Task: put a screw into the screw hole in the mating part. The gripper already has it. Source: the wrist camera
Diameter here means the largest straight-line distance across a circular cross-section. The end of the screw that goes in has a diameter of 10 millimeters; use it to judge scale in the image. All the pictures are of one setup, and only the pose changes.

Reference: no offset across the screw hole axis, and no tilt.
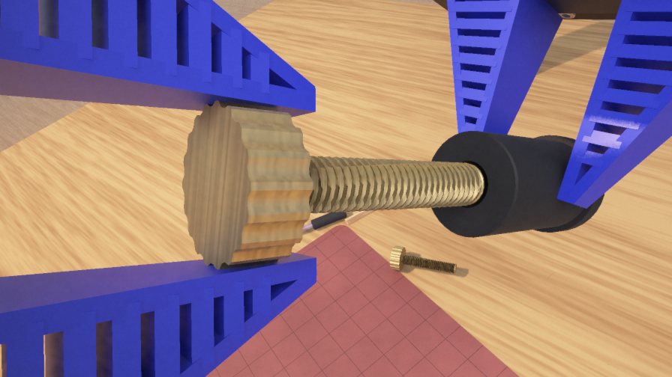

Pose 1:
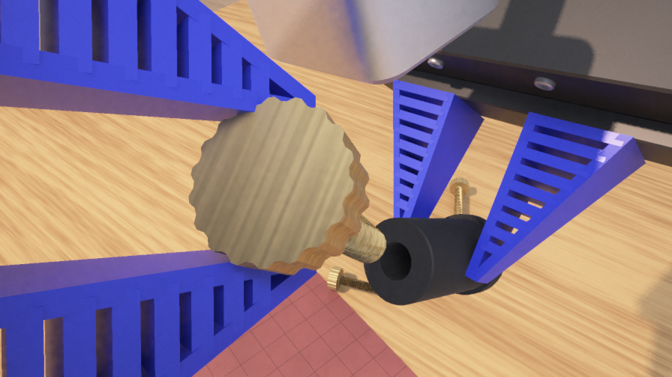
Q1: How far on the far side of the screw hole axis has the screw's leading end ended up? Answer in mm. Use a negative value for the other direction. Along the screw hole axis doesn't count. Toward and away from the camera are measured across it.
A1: -1
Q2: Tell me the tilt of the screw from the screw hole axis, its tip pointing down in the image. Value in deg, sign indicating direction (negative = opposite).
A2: 8
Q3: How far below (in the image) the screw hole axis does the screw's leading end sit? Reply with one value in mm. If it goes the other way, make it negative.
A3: -5
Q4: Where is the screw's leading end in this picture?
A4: (367, 244)
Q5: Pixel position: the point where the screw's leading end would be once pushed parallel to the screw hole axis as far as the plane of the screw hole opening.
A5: (396, 243)
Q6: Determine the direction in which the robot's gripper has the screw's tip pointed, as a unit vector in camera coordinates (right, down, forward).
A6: [0.27, 0.26, 0.93]

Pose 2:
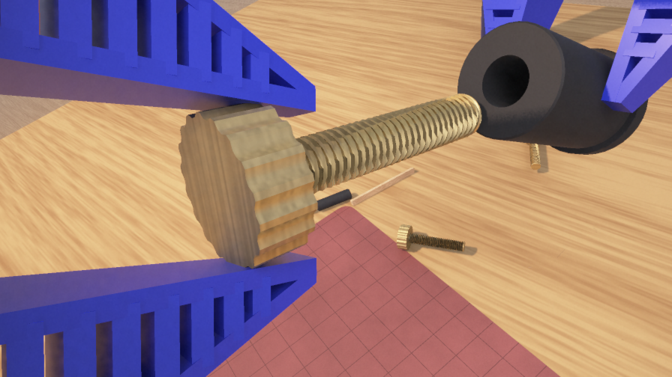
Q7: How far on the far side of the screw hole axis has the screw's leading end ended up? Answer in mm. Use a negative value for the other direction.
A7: 7
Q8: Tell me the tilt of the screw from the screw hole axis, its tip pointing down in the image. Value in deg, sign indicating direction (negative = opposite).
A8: -16
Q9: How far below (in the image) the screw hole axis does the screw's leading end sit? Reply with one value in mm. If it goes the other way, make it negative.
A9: 9
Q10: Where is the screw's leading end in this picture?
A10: (463, 114)
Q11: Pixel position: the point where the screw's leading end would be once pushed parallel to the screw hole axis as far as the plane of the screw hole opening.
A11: (467, 115)
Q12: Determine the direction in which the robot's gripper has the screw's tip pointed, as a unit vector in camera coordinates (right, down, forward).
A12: [0.75, -0.29, 0.59]

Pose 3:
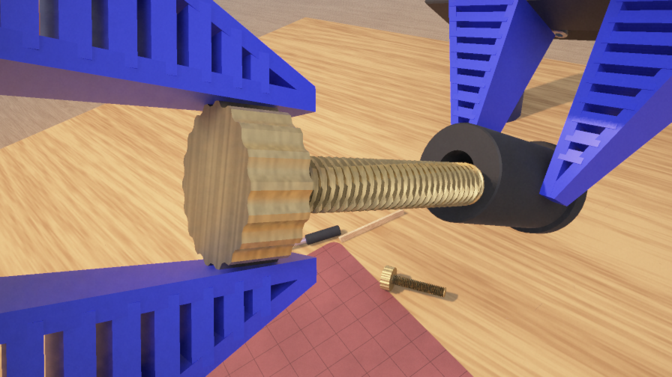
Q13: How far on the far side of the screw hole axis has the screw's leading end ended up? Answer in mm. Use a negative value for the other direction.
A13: -6
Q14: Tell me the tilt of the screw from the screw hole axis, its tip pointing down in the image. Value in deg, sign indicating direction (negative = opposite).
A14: -6
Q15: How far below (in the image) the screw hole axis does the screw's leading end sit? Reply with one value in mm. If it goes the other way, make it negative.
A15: 2
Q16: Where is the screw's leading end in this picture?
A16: (466, 184)
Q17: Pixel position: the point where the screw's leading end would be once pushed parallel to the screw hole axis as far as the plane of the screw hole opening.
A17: (473, 185)
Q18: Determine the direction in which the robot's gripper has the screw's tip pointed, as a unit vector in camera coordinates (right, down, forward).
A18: [0.77, -0.01, 0.63]
